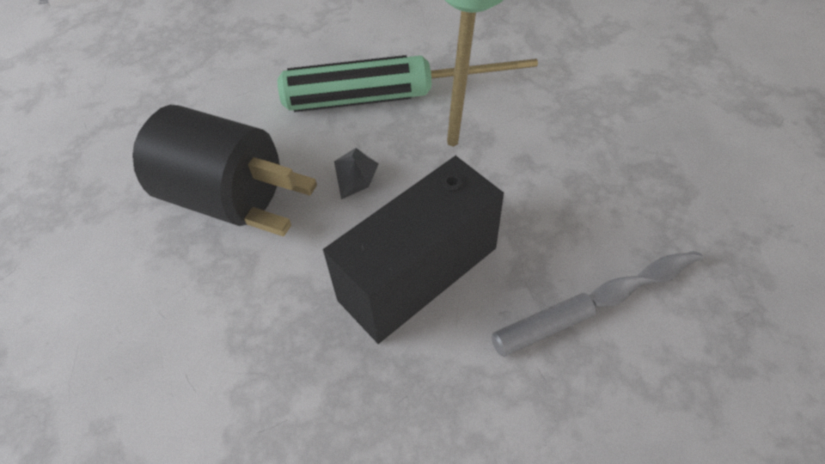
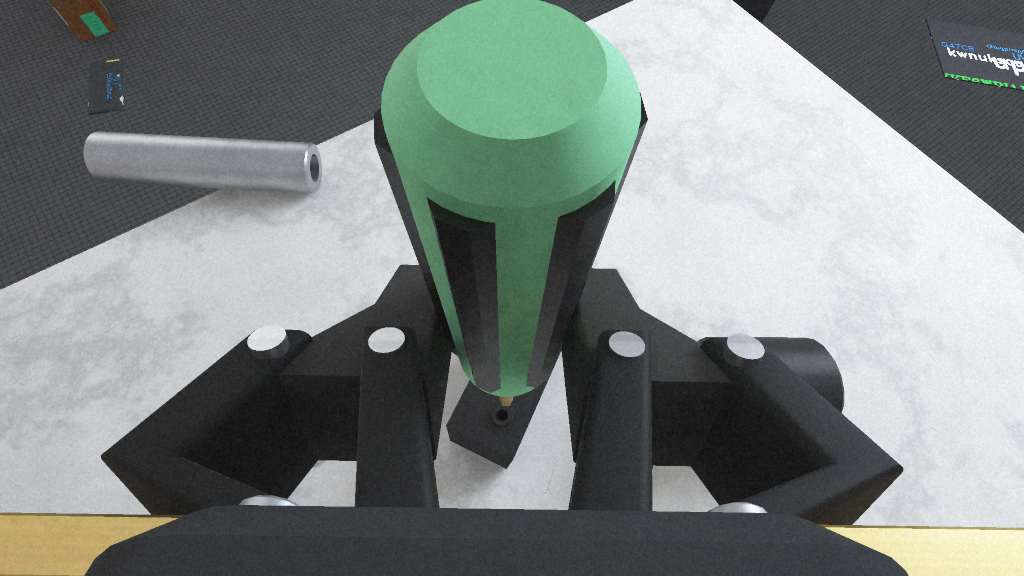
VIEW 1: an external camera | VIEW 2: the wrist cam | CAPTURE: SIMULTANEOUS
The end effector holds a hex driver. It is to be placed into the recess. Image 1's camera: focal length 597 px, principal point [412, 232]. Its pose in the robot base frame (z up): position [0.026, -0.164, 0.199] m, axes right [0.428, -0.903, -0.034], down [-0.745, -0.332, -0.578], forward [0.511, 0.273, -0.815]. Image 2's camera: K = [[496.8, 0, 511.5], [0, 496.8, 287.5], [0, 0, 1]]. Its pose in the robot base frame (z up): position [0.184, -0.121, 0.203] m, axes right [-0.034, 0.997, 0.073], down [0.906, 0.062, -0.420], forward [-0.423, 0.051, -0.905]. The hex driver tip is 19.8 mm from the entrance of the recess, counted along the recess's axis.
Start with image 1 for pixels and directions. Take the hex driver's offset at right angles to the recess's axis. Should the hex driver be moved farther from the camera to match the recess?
Yes

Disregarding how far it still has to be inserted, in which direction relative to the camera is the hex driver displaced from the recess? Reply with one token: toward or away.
toward

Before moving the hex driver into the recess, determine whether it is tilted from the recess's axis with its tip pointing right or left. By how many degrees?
Left, 4 deg

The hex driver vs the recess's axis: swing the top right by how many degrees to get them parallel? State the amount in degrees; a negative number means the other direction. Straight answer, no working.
-4
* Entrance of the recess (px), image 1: [452, 181]
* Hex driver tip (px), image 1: [452, 143]
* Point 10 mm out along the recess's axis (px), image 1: [452, 161]
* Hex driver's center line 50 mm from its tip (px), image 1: [469, 5]
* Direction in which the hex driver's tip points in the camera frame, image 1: [-0.03, 0.59, 0.81]
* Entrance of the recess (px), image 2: [502, 415]
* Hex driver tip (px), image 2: [505, 400]
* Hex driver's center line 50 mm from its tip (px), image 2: [506, 355]
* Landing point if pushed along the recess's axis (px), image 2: [502, 413]
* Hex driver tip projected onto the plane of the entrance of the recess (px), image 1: [451, 182]

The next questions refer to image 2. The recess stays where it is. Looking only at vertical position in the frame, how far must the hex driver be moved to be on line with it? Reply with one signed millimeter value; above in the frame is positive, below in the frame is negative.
-0.7 mm
